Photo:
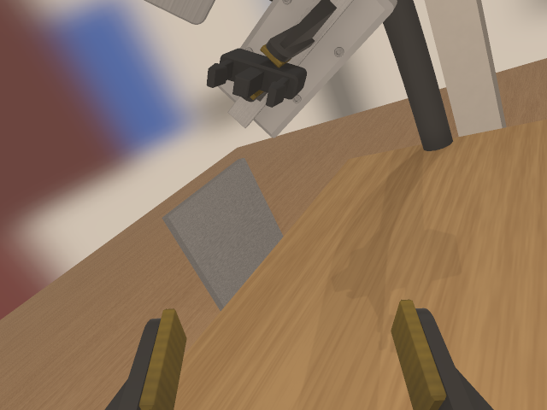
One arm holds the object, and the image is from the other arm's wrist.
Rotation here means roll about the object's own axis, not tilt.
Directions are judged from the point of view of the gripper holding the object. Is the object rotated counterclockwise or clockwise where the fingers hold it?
Clockwise
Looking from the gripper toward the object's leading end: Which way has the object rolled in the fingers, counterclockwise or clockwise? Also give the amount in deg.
27° clockwise
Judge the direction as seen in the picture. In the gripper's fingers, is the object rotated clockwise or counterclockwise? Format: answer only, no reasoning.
Counterclockwise
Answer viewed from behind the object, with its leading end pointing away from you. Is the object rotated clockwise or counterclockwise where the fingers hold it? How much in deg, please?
27° clockwise
